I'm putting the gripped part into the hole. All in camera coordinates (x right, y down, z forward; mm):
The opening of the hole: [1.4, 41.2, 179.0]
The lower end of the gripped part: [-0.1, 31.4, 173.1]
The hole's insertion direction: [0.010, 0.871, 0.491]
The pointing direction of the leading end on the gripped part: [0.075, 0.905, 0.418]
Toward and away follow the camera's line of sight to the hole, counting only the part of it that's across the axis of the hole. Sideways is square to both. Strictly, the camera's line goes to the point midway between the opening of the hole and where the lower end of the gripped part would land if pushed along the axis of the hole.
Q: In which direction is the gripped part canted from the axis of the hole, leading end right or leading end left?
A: right
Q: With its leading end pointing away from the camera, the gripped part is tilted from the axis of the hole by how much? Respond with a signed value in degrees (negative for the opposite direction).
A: -5
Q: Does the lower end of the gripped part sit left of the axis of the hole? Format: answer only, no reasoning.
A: yes
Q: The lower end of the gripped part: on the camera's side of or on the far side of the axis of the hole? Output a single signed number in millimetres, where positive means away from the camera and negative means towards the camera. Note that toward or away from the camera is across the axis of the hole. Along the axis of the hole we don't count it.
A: 0
